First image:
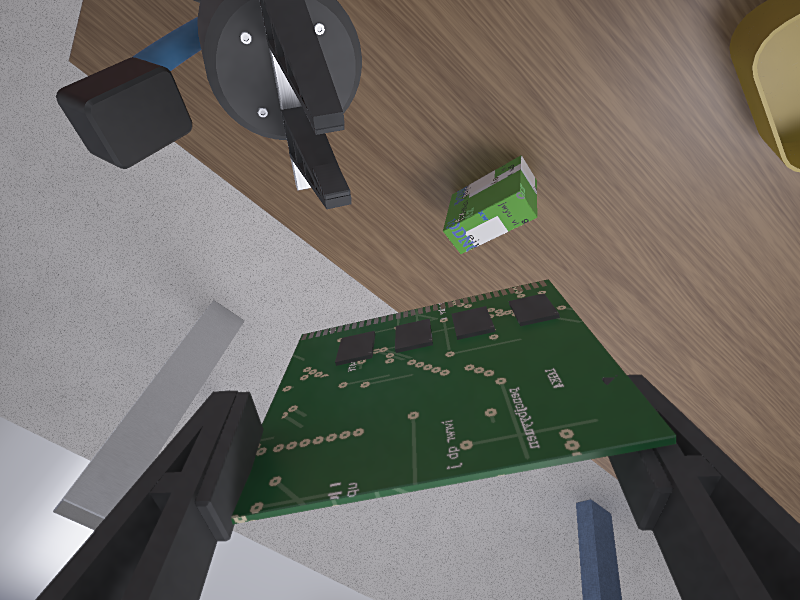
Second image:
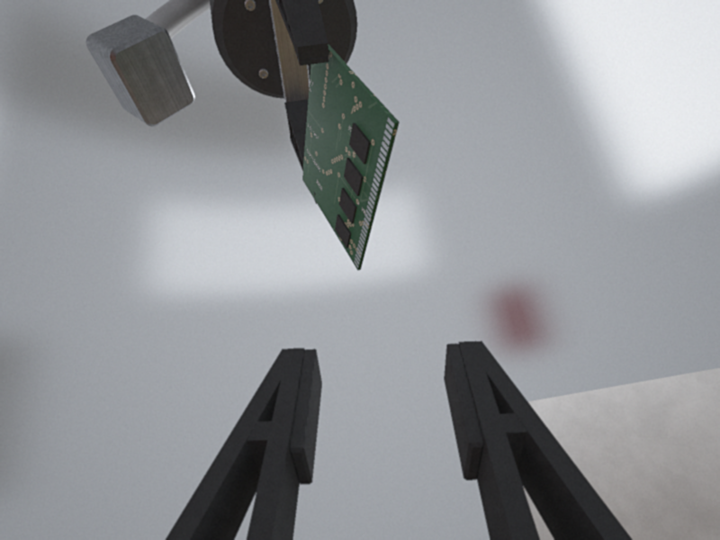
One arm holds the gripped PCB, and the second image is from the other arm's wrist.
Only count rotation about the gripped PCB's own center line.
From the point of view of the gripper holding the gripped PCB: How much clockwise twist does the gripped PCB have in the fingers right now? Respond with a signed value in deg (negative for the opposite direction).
-10.6
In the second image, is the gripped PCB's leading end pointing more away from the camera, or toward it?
Toward
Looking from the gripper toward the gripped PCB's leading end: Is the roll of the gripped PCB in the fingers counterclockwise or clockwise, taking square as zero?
Counterclockwise
